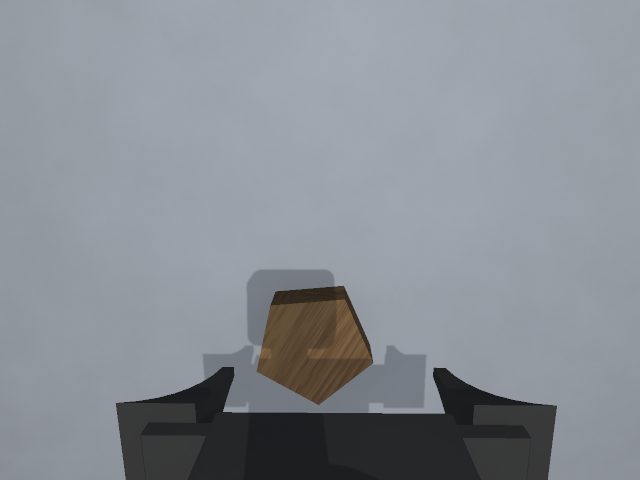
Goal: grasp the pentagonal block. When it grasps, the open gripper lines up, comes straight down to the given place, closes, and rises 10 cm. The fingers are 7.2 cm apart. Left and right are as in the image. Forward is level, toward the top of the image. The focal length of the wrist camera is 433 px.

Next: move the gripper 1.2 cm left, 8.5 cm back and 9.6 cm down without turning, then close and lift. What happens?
The fingers miss it, and close on air.

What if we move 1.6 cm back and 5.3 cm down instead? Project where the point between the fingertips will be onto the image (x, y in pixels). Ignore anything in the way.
(332, 345)

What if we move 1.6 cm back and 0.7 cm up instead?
(332, 423)

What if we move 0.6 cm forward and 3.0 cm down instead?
(332, 323)

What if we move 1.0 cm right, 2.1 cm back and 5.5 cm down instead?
(353, 352)

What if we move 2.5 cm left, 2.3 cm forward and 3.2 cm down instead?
(272, 282)

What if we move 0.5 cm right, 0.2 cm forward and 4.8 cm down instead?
(342, 314)

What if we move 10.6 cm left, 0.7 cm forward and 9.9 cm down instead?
(151, 270)
